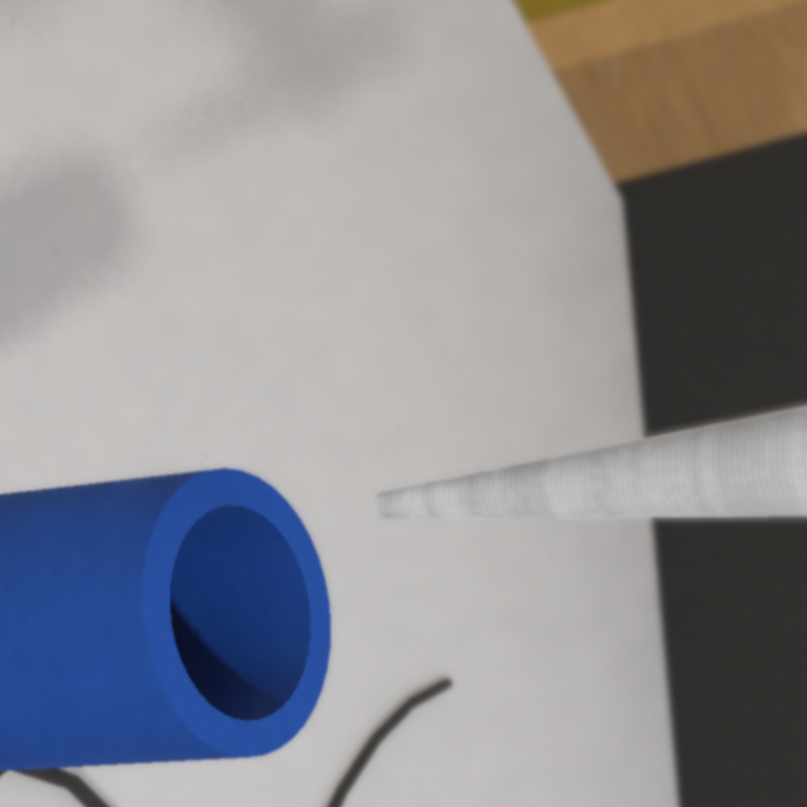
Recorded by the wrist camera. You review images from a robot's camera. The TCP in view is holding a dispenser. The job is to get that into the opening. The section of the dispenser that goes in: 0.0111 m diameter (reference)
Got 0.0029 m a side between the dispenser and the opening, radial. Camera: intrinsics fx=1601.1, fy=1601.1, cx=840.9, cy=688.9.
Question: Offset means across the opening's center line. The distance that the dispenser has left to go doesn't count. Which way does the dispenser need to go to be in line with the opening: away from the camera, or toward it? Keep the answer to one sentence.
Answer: It needs to go toward the camera.
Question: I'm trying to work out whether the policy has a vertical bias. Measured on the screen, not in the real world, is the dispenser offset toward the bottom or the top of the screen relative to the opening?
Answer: Top
